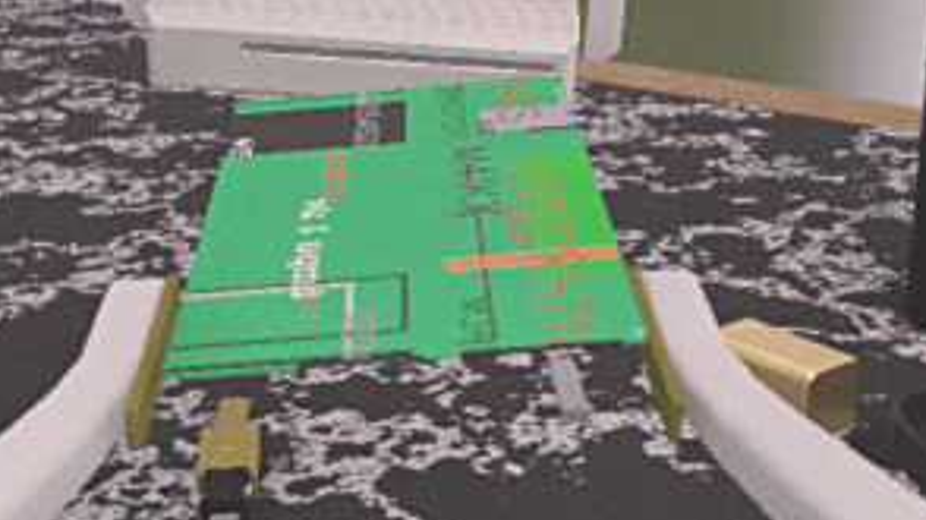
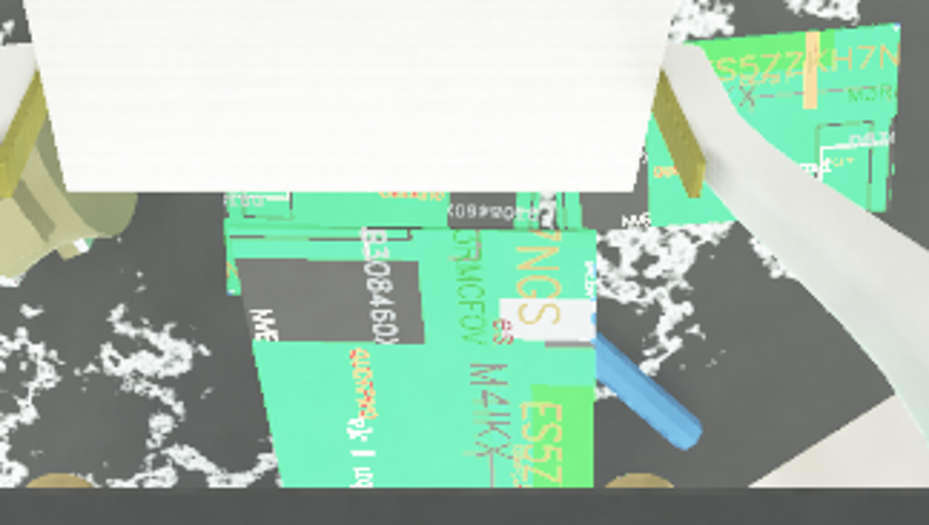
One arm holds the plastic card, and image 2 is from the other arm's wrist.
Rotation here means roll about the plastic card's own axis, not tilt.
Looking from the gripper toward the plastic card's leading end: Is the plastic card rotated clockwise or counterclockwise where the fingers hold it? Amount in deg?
Counterclockwise, 4.0 degrees

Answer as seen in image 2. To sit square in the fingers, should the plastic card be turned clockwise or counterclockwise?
Counterclockwise

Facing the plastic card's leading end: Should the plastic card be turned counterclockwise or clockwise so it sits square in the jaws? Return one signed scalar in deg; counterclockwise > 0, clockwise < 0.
4.0
